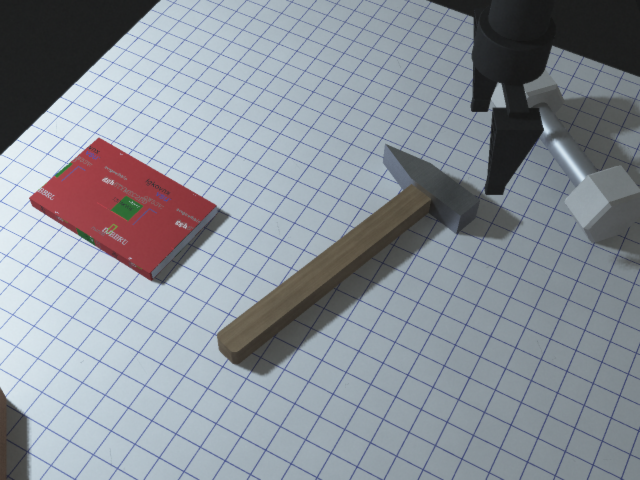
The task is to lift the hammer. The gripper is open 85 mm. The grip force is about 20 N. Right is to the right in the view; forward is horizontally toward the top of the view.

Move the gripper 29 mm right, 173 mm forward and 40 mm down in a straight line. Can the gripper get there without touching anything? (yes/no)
no
